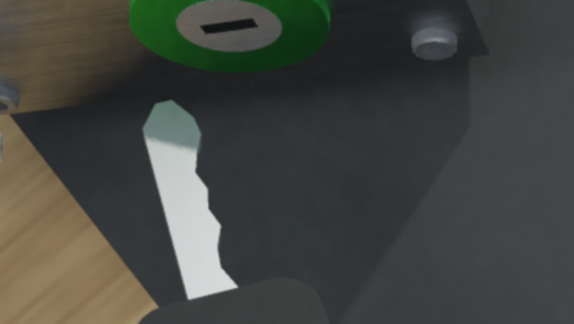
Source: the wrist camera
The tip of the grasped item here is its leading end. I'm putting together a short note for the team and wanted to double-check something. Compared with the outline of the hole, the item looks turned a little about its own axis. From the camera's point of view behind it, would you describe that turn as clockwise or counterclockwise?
Clockwise
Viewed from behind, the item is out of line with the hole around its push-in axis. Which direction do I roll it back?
Counterclockwise
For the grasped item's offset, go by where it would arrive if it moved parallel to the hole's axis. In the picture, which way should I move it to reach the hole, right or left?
right
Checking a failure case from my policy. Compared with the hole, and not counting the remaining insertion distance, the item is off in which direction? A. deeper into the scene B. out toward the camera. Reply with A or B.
A
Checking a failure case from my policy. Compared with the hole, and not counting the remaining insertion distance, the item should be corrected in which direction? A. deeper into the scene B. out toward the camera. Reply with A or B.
B
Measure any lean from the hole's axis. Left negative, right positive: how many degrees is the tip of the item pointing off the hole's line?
-17°
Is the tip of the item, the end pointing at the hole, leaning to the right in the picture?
No
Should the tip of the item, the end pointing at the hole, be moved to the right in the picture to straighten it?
Yes
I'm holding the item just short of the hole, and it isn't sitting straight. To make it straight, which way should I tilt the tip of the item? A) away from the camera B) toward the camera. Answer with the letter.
B
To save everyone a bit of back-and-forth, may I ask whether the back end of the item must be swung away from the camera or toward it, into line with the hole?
Away
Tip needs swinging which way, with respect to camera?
Toward the camera.
